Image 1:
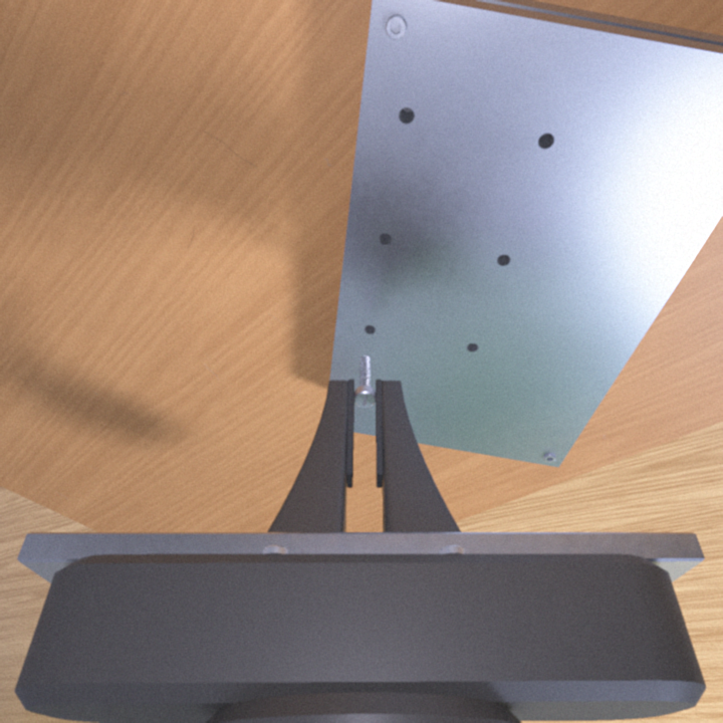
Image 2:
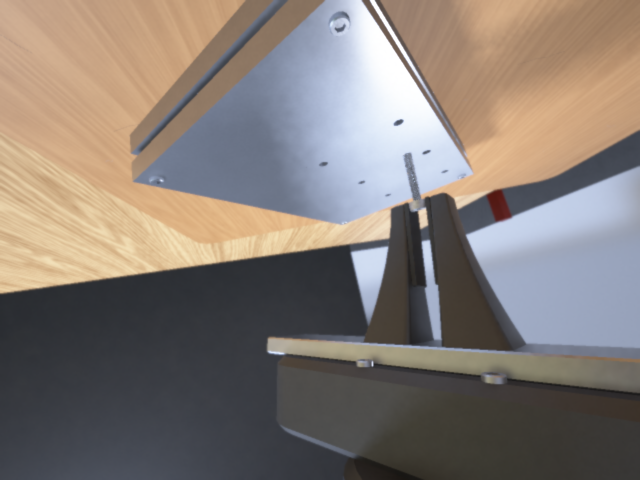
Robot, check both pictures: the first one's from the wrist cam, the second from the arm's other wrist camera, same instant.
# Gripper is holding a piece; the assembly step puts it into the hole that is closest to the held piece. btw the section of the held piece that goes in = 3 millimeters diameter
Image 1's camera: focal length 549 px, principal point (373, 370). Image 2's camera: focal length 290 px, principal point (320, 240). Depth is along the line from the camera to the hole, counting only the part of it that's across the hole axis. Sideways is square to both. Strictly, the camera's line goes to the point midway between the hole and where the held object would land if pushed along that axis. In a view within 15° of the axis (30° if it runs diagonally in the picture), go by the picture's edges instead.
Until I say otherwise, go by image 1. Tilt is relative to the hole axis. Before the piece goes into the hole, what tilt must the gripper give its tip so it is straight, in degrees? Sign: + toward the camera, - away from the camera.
+8°
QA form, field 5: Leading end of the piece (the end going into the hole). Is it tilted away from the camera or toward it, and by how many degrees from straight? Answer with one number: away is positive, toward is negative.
8°
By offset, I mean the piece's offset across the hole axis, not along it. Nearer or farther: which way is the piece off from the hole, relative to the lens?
Farther
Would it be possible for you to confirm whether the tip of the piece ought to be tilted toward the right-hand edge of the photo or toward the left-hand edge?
It ought to be tilted toward the right-hand edge.
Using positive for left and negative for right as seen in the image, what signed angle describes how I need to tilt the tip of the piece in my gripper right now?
-6°
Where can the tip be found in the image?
(365, 359)
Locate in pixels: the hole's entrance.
(369, 329)
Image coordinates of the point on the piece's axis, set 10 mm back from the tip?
(365, 380)
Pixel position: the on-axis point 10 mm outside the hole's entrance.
(366, 351)
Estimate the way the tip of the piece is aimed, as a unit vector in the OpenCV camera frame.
[-0.01, -0.61, 0.79]
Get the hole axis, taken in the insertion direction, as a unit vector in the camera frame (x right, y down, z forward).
[0.11, -0.69, 0.71]
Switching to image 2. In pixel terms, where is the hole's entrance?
(398, 122)
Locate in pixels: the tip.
(407, 154)
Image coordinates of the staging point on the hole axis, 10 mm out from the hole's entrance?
(406, 148)
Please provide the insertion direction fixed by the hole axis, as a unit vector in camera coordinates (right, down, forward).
[-0.20, -0.95, 0.23]
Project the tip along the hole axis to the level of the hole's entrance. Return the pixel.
(397, 121)
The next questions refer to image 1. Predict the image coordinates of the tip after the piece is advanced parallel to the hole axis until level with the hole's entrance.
(369, 332)
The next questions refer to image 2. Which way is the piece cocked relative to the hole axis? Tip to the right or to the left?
Right
